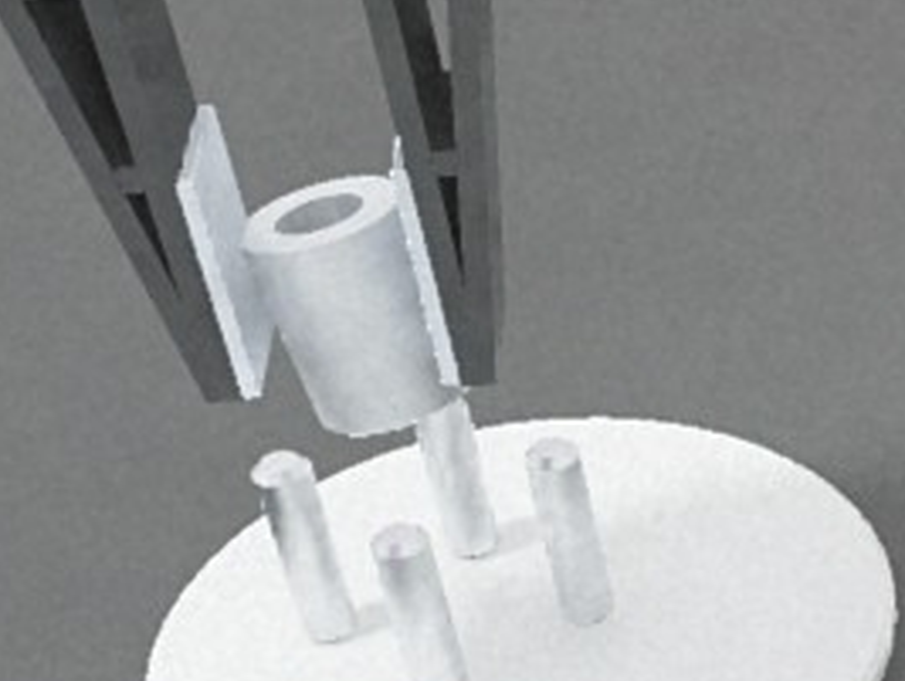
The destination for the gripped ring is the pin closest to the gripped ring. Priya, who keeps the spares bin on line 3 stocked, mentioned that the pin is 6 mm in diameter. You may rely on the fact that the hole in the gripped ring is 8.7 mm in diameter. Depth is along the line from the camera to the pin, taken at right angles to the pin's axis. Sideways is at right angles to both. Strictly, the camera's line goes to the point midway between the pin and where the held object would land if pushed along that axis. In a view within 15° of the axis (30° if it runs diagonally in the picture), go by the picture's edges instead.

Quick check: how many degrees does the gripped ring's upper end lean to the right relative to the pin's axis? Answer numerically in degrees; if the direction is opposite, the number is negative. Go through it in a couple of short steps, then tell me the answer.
Leading end at (399, 395)
10 mm back along its center line: (359, 305)
If it were straight, that would be at (375, 308)
The difference has a component of 14.5 px to the left
At about 10.78 px/mm, that's 14.5 / 10.78 = 1.3 mm
Its upper end leans asin(1.3 / 10) = 7° that way, so its leading end points to the right
Answer: -7

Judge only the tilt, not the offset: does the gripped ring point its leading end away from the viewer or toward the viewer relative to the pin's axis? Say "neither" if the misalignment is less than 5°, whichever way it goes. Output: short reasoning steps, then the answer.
Leading end at (399, 395)
10 mm back along its center line: (359, 305)
If it were straight, that would be at (375, 308)
The difference has a component of 8.2 px away from the viewer
At about 5.4 px/mm, that's 8.2 / 5.4 = 1.5 mm
Its upper end leans asin(1.5 / 10) = 9° that way, so its leading end points toward the viewer
Answer: toward
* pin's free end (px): (397, 532)
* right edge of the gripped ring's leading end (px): (476, 369)
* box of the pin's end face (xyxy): [377, 521, 416, 544]
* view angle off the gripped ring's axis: 67°
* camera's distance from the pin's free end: 31.2 cm
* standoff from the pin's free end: 16.1 mm
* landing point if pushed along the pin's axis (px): (435, 526)
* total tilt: 12°
